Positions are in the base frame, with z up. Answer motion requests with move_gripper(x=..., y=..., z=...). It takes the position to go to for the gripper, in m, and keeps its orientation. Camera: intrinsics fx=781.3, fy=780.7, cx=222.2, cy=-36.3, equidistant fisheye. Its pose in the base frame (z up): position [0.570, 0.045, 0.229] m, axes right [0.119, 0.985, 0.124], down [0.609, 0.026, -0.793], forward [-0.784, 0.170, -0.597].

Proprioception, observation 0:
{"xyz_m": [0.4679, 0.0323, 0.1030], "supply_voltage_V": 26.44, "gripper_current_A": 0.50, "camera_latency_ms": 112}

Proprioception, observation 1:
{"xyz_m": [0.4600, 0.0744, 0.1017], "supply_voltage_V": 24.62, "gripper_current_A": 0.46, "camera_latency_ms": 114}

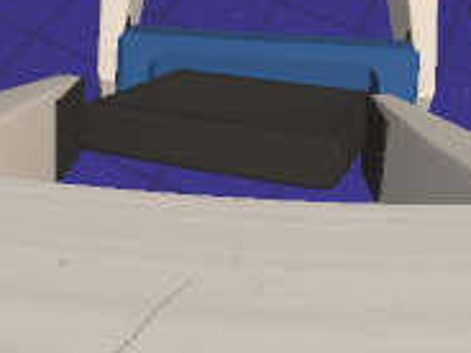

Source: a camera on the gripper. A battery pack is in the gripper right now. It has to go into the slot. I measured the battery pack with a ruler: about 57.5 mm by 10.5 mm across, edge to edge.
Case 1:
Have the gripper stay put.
move_gripper(x=0.4600, y=0.0744, z=0.1017)
